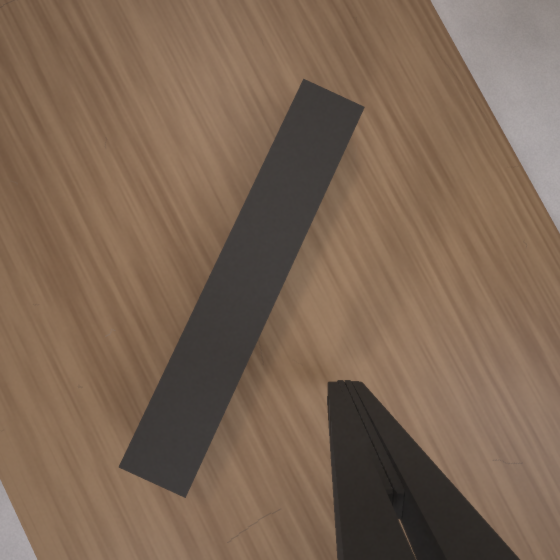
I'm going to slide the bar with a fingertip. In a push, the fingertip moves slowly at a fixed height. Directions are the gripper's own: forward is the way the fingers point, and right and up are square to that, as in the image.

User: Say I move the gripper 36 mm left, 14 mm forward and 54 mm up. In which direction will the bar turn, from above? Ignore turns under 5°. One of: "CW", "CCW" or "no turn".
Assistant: CCW

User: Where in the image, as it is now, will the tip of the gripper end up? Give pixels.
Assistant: (241, 232)
